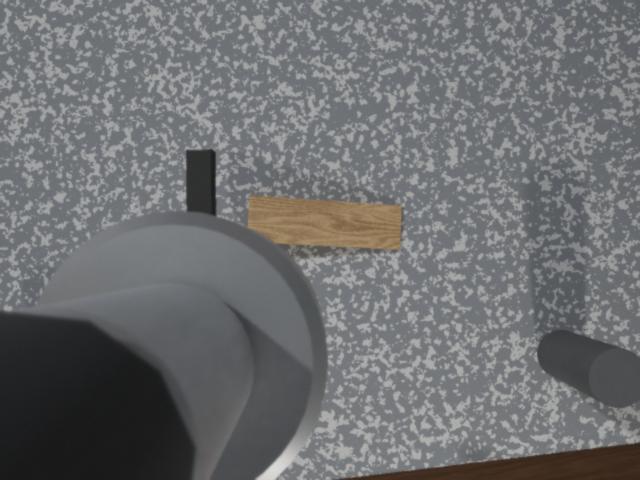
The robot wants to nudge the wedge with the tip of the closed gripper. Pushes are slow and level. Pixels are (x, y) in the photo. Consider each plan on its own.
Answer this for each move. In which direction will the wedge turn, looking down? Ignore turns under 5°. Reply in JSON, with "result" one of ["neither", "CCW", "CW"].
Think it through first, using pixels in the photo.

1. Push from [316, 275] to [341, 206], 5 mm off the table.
Center of mass: [306, 222]
Looking along the push, its line passes 21 mm right of the center of mass.
Pushing on the right turns it counterclockwise.
Answer: {"result": "CCW"}

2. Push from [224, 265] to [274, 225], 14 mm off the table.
Center of mass: [306, 222]
Looking along the push, its line passes 13 mm left of the center of mass.
Pushing on the left turns it clockwise.
Answer: {"result": "CW"}
